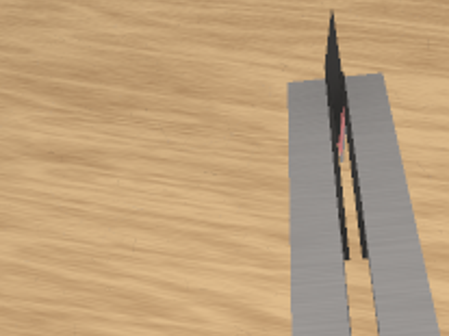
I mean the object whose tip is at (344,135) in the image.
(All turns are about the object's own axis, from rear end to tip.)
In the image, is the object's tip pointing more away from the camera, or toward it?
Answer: away
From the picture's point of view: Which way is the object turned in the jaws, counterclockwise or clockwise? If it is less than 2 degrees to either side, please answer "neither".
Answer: clockwise
